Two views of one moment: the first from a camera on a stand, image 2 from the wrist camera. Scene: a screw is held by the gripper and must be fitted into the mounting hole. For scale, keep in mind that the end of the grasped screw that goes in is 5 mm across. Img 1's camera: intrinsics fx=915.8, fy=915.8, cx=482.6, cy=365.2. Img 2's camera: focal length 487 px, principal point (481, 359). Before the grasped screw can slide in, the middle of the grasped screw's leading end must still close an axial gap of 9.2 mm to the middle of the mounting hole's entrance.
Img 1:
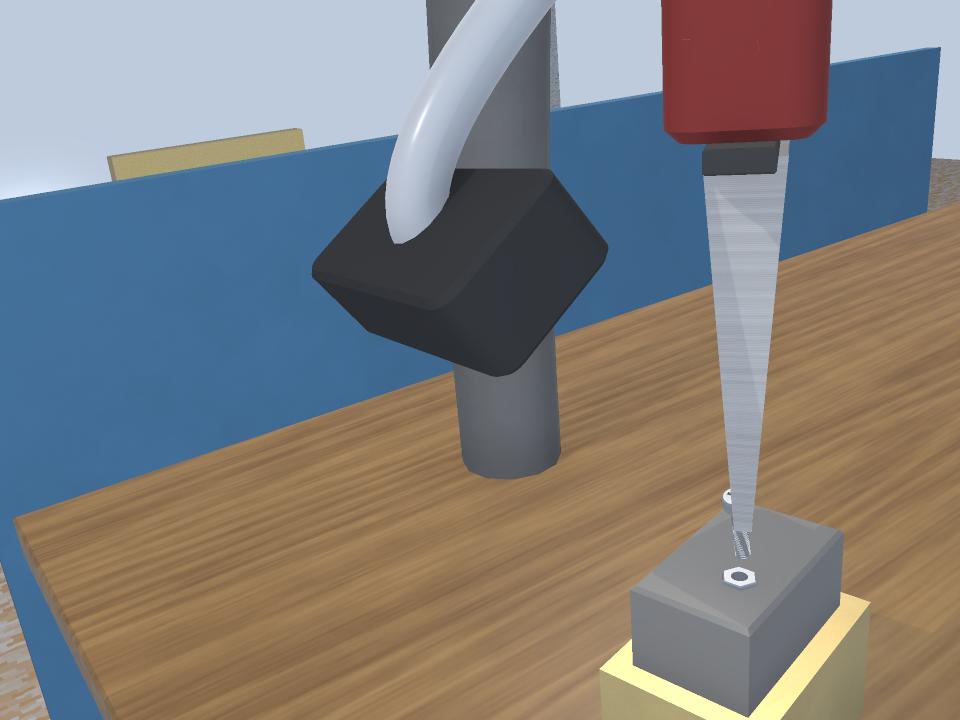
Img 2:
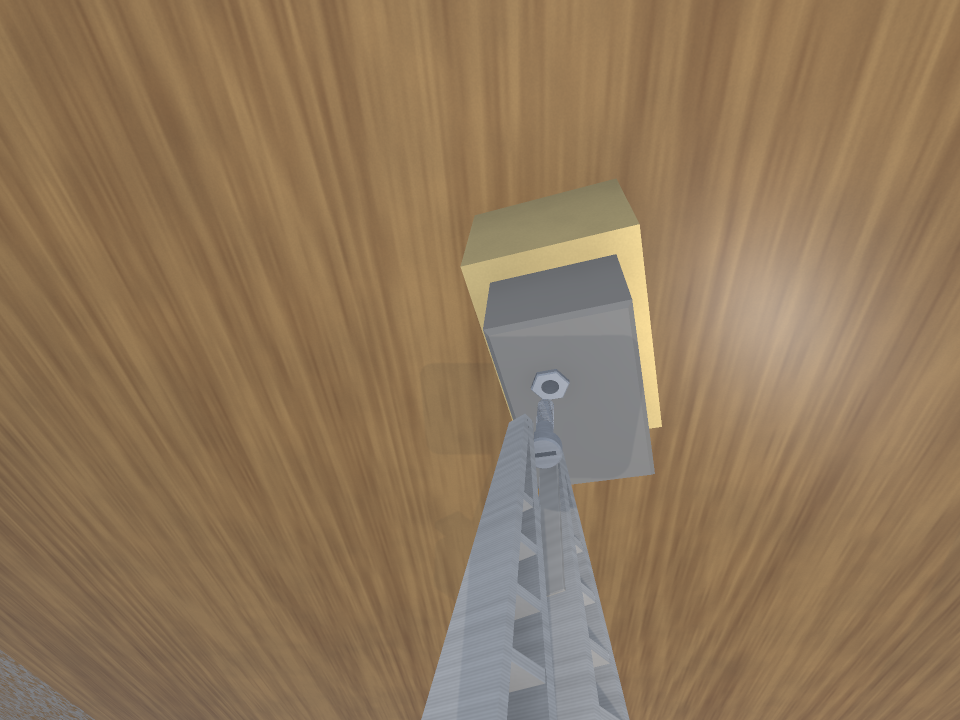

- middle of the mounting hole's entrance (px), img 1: (739, 576)
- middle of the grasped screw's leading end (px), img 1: (743, 555)
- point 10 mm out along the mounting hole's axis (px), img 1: (739, 550)
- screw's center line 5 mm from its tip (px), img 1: (741, 543)
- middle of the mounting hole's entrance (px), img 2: (550, 387)
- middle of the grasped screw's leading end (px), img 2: (545, 405)
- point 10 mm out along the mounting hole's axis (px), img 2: (551, 408)
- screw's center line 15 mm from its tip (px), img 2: (544, 432)
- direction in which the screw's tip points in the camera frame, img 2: [0.15, -0.40, 0.90]
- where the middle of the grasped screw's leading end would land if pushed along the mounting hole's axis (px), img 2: (545, 386)
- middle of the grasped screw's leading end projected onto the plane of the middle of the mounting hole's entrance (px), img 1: (742, 578)
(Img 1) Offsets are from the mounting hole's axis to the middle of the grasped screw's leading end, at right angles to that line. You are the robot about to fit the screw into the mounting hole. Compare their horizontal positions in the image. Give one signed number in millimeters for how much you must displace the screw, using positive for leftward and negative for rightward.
+1 mm
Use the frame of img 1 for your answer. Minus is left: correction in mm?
-1 mm
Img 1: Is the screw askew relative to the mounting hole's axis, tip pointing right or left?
right
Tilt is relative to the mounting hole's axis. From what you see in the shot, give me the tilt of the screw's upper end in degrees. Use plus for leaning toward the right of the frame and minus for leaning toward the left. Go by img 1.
-5°
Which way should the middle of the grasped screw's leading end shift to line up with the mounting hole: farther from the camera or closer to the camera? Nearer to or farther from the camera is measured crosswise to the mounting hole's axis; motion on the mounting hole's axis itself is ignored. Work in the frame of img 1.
farther
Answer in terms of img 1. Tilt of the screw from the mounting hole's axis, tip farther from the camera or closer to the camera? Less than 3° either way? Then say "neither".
farther
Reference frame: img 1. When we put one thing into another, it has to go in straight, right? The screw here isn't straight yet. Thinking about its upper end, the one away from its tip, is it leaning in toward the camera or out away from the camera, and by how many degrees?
In toward the camera, 11 degrees.
